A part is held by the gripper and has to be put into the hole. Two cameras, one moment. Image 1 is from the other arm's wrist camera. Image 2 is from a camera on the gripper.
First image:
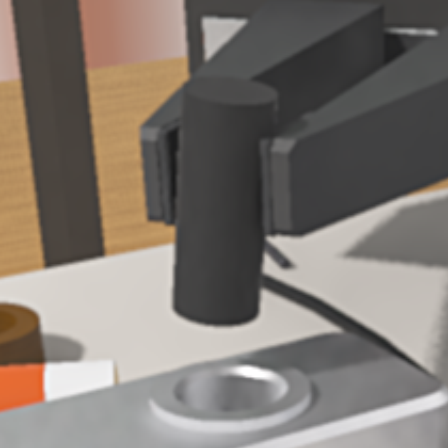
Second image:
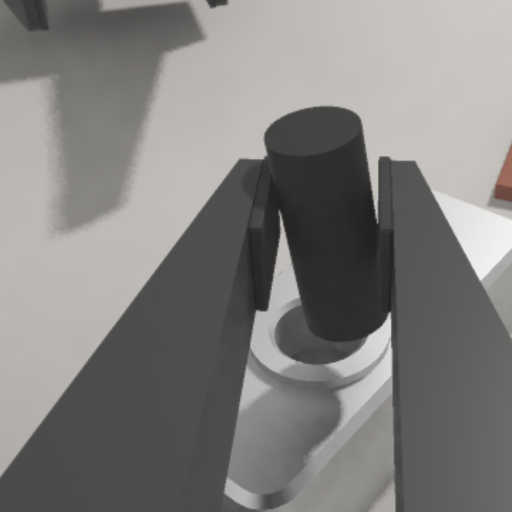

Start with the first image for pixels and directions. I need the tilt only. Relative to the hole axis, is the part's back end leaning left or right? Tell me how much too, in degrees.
right, 7°
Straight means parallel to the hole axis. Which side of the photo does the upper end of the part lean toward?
The right.
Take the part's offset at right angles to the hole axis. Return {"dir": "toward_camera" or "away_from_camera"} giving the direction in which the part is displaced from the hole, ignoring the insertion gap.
{"dir": "away_from_camera"}
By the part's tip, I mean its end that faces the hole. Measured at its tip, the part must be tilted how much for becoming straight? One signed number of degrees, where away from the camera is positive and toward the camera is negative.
-4°
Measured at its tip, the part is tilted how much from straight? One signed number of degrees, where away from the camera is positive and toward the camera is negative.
+4°
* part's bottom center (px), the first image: (215, 308)
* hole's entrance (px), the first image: (230, 388)
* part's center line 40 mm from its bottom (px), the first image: (229, 99)
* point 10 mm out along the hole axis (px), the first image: (227, 339)
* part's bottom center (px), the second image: (347, 311)
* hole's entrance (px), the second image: (319, 327)
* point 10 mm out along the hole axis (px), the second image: (317, 292)
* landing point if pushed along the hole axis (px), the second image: (347, 356)
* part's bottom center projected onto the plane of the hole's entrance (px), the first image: (219, 368)
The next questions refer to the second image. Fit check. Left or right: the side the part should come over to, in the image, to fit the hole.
Left
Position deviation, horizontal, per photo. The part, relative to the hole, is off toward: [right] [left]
Right
